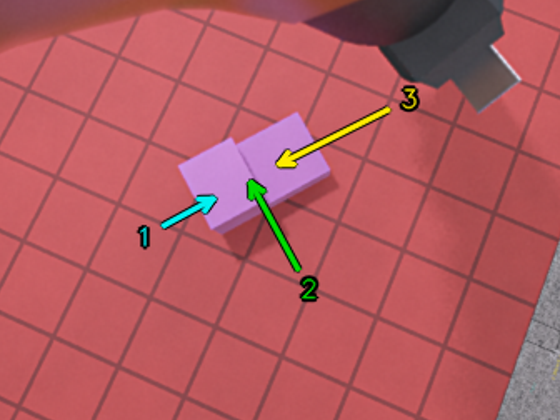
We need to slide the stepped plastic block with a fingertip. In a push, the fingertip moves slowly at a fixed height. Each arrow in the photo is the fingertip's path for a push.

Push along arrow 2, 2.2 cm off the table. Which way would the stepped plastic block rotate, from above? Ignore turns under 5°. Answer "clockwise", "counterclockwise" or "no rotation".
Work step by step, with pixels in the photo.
The push goes from (298, 269) to (251, 182).
In the photo, it goes mostly up.
The center of mass is at (248, 177).
The push's line passes through the center of mass.
Pushing up, through the center of mass, slides it with almost no turn.
Answer: no rotation
